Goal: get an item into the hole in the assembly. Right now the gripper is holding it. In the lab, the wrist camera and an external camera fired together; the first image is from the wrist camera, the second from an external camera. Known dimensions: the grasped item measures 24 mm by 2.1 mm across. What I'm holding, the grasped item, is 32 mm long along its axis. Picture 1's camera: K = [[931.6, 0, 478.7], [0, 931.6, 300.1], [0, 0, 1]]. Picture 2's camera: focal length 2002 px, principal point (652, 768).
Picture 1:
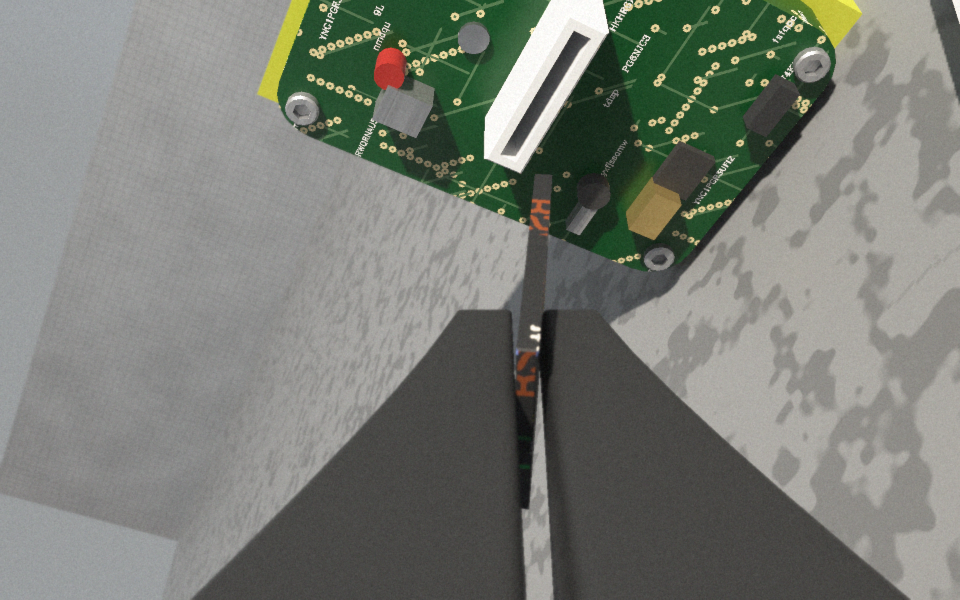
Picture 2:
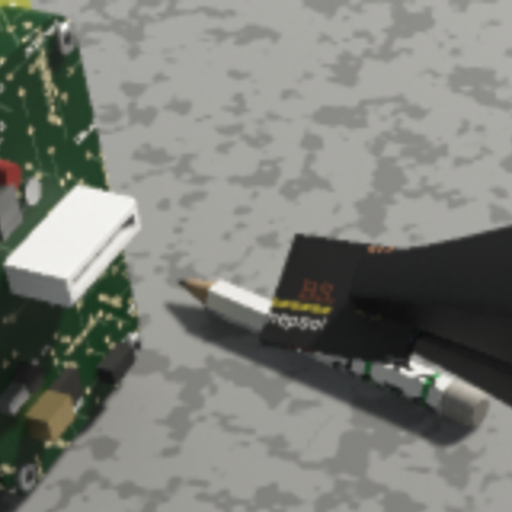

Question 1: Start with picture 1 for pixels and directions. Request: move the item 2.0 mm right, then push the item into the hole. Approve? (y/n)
No. Tilt the item's tail end 5° right and 3° farther from the camera, pivoting on its leading end. Twist it 26° clockwise, as seen from its tail end. Then make that move, and push it straight in.
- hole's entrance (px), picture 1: (543, 99)
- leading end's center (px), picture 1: (539, 253)
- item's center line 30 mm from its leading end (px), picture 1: (524, 422)
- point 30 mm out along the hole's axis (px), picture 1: (551, 209)
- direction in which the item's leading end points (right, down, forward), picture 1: [0.10, -0.63, 0.77]
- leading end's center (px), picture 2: (278, 288)
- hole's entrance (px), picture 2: (104, 252)
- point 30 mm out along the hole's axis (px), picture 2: (237, 283)
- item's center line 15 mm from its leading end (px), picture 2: (346, 298)
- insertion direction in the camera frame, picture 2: [-0.95, -0.26, 0.20]
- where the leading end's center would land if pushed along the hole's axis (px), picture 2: (100, 247)
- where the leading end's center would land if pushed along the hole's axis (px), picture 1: (531, 99)

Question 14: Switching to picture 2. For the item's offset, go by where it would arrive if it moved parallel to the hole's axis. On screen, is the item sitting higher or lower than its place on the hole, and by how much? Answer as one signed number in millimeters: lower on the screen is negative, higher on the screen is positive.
+0.8 mm

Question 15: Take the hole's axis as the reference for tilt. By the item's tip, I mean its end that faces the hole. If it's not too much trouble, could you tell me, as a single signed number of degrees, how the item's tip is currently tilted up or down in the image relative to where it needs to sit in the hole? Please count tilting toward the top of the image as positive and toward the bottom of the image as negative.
-4°

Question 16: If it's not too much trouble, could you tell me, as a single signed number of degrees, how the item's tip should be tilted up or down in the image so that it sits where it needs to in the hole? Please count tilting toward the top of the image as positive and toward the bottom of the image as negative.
+4°
